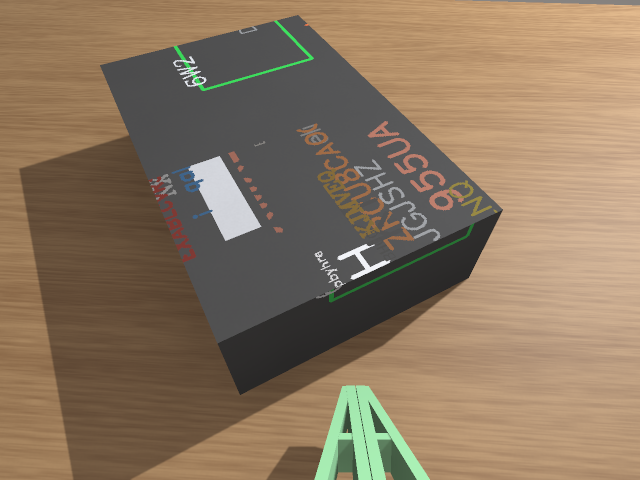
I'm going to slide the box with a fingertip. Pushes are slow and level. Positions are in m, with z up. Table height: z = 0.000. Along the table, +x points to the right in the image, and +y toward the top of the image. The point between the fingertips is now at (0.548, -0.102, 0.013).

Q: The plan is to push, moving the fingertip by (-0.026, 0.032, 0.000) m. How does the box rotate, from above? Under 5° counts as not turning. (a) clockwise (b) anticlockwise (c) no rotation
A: a

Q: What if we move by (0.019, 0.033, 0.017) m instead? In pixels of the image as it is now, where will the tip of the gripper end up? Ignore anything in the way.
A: (418, 266)
